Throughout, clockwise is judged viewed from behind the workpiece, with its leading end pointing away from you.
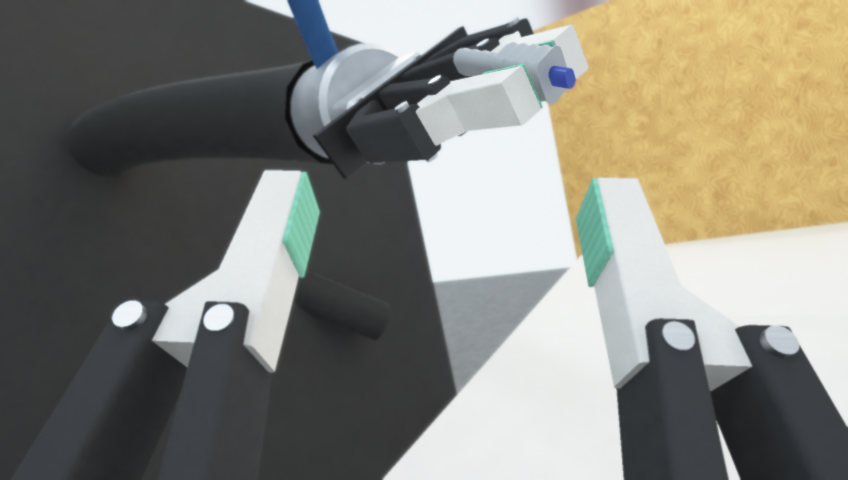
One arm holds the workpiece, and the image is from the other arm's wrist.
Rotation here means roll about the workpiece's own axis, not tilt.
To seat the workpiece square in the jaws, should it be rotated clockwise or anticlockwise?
Anticlockwise
